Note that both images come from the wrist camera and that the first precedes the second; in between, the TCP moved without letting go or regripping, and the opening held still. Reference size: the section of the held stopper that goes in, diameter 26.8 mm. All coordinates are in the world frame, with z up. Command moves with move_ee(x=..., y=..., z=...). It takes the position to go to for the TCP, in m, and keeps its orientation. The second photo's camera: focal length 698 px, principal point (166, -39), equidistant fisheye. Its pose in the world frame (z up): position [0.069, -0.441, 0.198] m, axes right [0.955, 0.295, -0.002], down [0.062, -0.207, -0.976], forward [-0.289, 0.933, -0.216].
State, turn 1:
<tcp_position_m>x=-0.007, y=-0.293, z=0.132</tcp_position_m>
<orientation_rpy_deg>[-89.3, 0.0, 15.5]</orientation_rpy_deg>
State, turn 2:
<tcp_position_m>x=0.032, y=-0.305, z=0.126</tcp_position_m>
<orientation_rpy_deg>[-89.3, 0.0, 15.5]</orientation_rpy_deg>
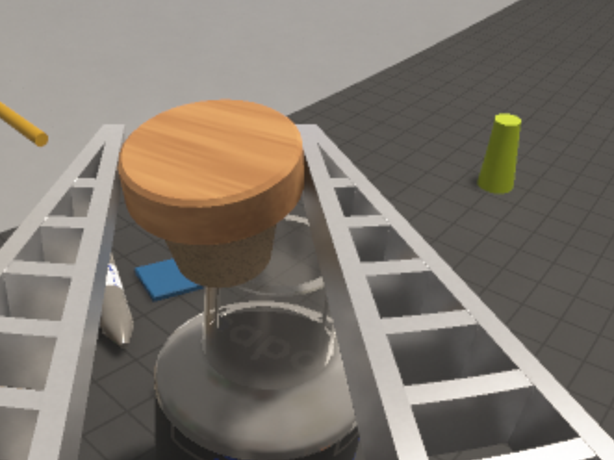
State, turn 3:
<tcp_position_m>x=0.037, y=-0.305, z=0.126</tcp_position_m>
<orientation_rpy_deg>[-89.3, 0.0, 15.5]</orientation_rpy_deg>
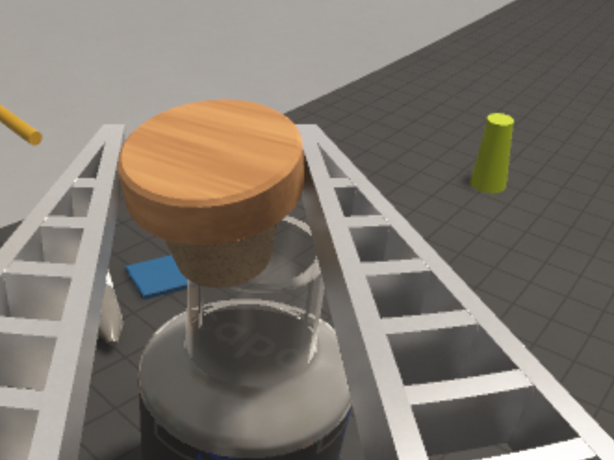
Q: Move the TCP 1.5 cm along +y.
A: move_ee(x=0.037, y=-0.290, z=0.126)
